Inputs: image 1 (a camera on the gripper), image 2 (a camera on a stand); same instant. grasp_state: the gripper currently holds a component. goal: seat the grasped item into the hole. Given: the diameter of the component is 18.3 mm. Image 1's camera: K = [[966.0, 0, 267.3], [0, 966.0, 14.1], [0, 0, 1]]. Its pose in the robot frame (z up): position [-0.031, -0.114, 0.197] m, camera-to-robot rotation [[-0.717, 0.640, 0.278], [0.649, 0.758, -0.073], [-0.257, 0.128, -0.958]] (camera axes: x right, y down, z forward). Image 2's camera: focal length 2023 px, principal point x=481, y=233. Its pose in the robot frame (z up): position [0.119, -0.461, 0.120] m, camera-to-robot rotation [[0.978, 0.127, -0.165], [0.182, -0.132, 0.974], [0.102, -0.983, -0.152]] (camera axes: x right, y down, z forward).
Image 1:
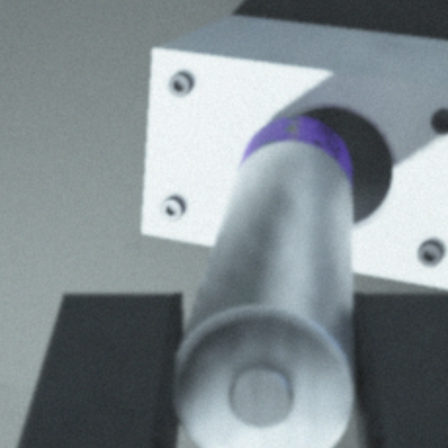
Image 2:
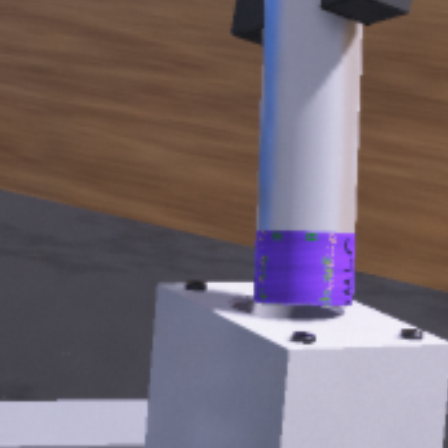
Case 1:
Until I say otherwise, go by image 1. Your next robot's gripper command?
Tilt the component's tail end 10° left and 3° up in the image, pivoting on its tip. Move the component 5.6 mm right. Then push it straight in.
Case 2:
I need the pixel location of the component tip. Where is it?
x=295, y=169
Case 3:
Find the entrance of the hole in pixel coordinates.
x=331, y=168
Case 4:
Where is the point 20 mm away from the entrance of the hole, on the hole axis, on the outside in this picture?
x=304, y=207
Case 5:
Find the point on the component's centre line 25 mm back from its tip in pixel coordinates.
x=286, y=230
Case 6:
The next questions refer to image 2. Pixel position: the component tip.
x=303, y=304
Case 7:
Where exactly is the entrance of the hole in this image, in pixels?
x=286, y=307
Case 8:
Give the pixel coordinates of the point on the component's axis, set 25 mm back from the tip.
x=307, y=170
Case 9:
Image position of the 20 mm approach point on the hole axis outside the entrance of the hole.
x=295, y=202
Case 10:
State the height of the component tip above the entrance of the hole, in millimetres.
1.7
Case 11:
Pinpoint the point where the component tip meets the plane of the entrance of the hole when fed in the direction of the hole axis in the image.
x=302, y=313
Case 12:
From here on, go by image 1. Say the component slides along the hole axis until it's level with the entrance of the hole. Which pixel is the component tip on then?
x=298, y=166
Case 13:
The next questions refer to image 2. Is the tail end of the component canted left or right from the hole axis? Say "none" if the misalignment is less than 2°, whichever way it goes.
left
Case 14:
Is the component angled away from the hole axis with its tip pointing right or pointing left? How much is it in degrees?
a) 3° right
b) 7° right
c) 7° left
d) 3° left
a
